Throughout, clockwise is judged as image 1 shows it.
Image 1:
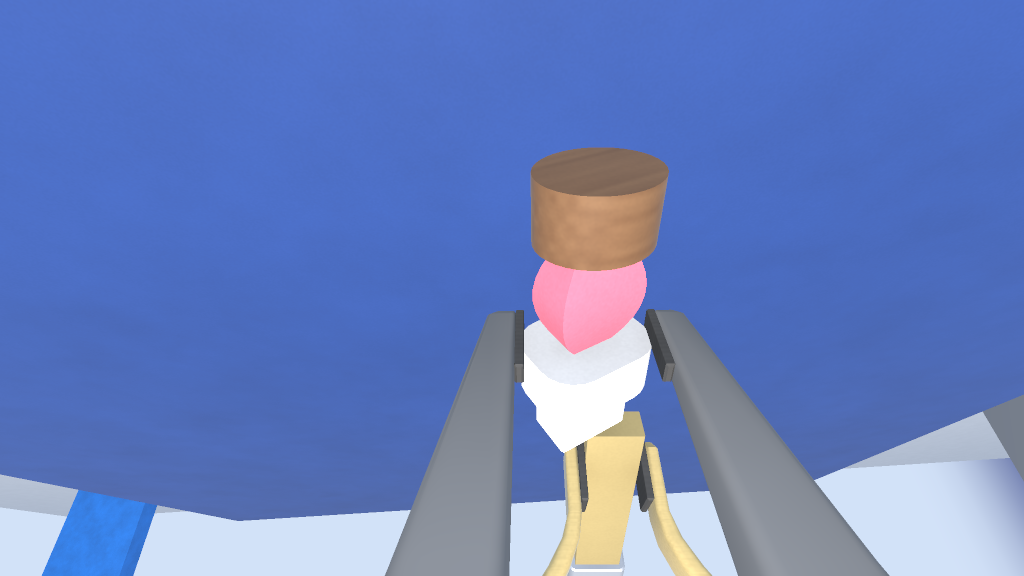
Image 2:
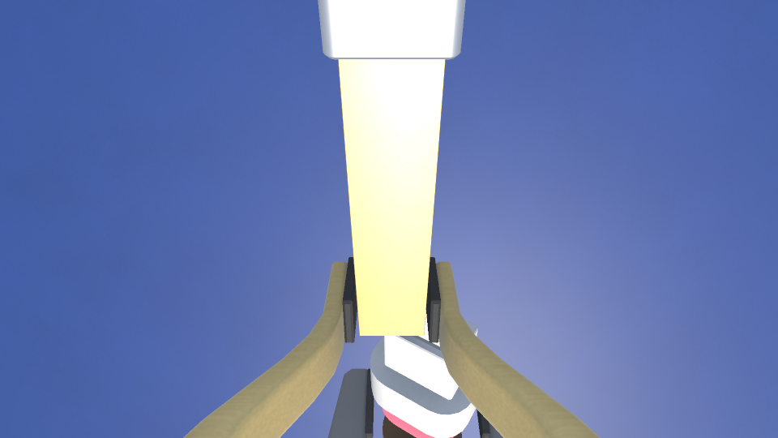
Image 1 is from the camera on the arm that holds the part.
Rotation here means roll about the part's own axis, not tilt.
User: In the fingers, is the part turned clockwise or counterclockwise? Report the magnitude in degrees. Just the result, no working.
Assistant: counterclockwise, 31.5 deg
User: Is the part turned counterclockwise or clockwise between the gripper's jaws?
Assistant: counterclockwise
